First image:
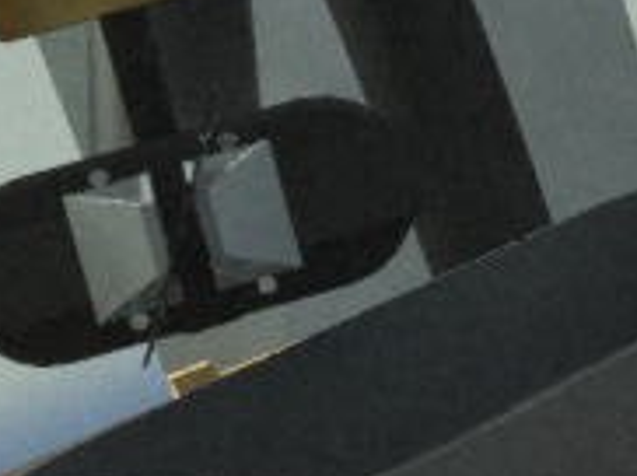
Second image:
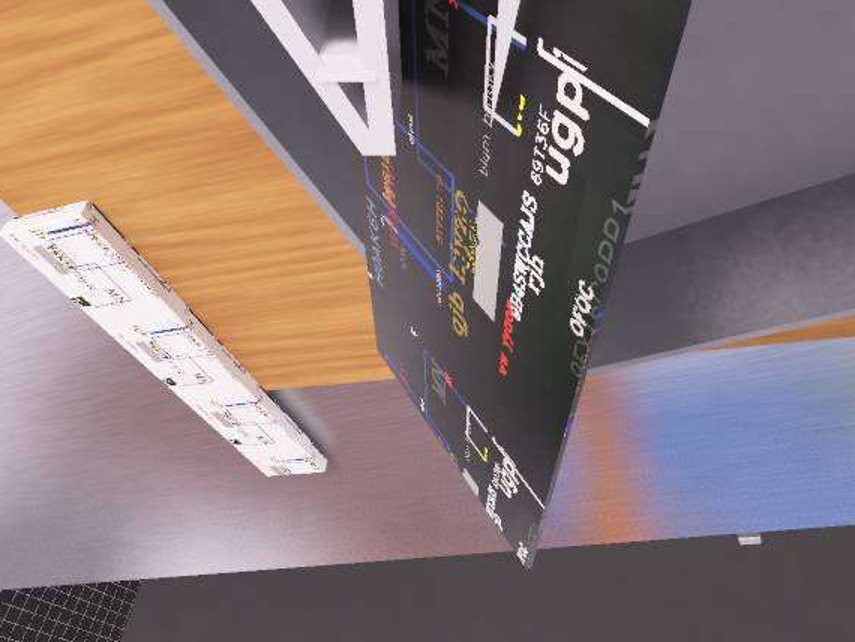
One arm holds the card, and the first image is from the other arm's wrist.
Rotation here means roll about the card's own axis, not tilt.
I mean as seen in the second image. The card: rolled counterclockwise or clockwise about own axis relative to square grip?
counterclockwise
